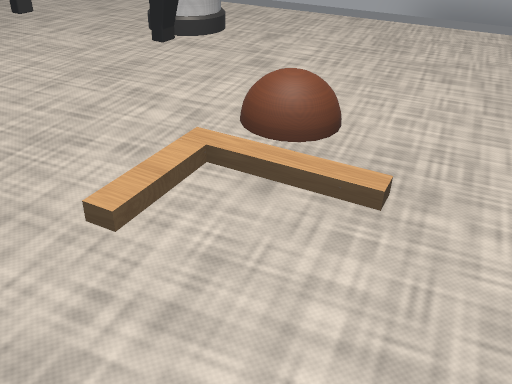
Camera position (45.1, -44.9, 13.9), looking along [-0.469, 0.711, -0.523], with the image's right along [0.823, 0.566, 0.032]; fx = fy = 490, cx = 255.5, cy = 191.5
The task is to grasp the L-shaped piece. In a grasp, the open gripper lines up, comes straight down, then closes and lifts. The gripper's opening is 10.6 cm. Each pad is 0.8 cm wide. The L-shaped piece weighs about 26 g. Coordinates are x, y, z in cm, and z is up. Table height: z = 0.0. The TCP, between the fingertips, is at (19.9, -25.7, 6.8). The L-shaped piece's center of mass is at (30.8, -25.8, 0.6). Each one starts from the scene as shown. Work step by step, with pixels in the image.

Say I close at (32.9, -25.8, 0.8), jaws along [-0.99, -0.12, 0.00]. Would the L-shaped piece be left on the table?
Open fingertips: (181, 154) and (359, 205)
Their height above the table: 0.8 cm
Way in: a finger hits the L-shaped piece at (184, 145).
Answer: Yes.

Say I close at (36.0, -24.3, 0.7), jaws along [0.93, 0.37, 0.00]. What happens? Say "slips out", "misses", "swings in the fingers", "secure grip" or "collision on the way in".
Open fingertips: (231, 173) and (432, 202)
Their height above the table: 0.7 cm
Way in: clear.
The fingers overlap it by 0.5 cm from their tips.
They meet a corner or a slope.
That's too steep for friction to hold.
Answer: slips out

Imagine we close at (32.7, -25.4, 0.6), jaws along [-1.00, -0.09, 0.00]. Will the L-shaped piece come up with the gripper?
Open fingertips: (184, 153) and (357, 206)
Their height above the table: 0.6 cm
Way in: a finger hits the L-shaped piece at (188, 142).
Answer: No.
